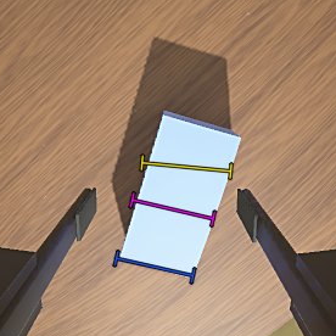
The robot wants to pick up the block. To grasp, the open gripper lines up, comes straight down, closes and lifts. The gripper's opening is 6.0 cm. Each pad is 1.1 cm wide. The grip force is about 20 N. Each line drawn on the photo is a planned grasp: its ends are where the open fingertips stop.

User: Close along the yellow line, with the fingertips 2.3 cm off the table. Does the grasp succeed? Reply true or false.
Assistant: true
